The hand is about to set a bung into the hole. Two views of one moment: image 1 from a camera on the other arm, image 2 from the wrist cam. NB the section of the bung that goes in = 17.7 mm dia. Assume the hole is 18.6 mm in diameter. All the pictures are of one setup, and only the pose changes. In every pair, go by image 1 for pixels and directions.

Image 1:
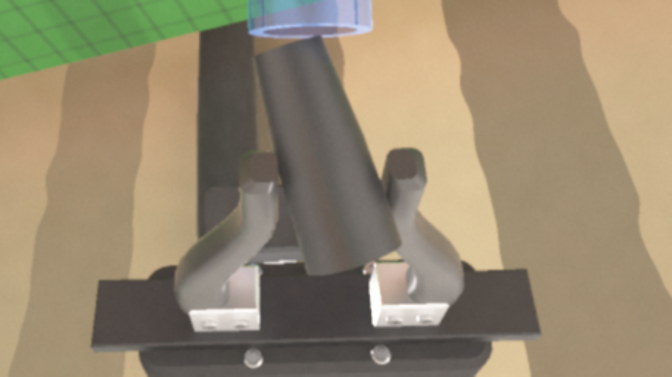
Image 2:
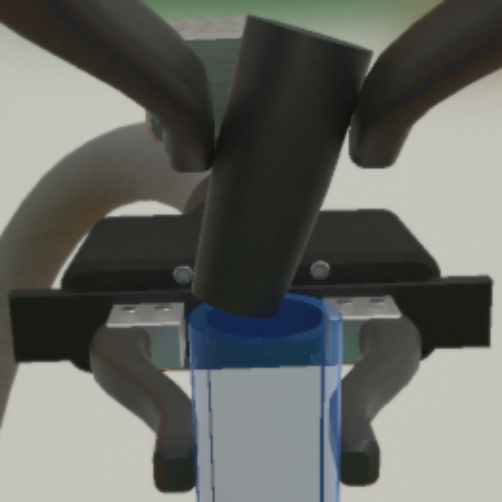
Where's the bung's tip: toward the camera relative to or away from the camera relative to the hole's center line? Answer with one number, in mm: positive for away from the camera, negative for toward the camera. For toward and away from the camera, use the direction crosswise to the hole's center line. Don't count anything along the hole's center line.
0.2
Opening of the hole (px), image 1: (310, 31)
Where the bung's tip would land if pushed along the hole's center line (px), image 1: (286, 32)

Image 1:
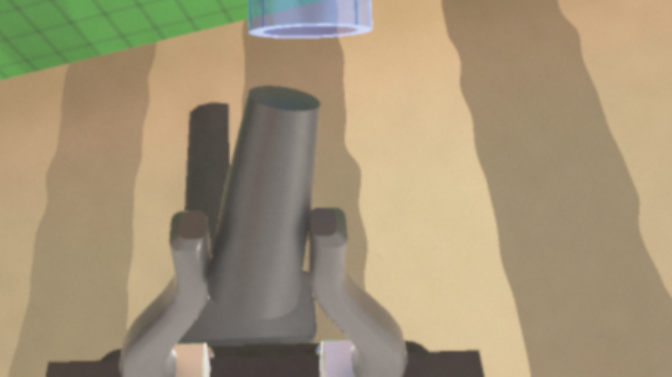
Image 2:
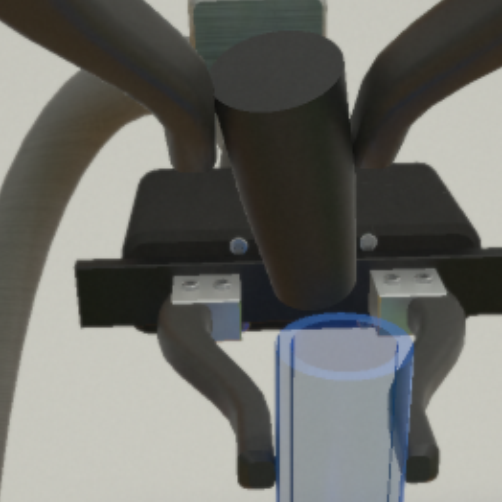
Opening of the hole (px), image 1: (310, 31)
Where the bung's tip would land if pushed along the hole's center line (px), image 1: (282, 31)

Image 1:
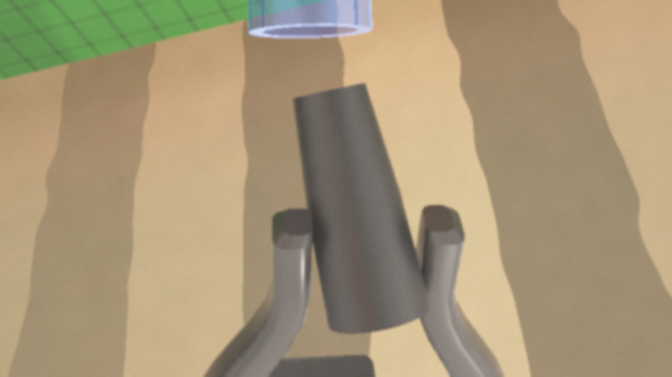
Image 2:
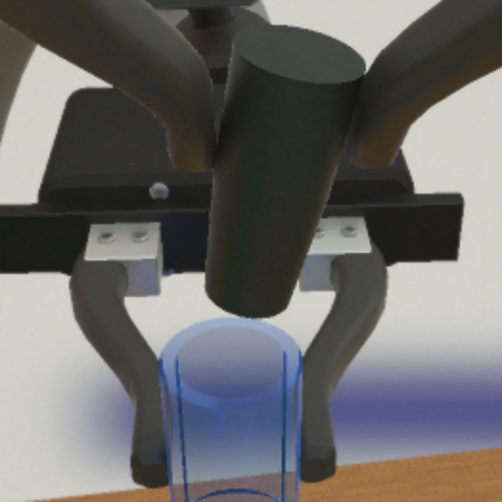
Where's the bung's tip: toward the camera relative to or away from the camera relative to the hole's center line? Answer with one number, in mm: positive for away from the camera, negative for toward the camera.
-3.1
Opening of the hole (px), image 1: (310, 31)
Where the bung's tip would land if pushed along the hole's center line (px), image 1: (326, 29)

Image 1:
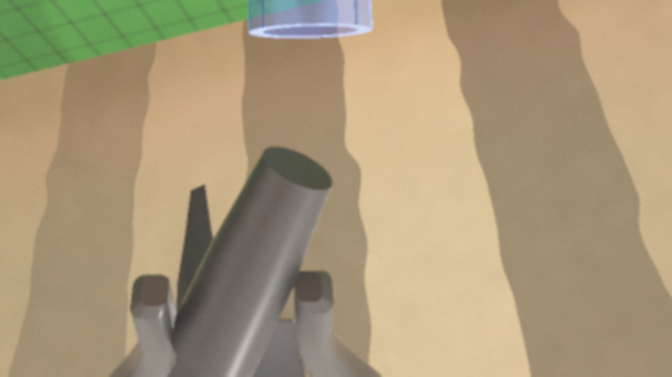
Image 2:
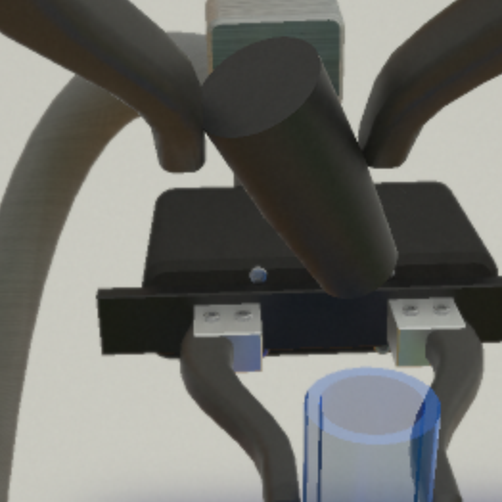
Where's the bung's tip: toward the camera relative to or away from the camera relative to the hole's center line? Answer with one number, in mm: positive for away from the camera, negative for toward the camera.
-3.9
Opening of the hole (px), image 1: (310, 31)
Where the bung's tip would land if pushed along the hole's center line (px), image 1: (294, 29)
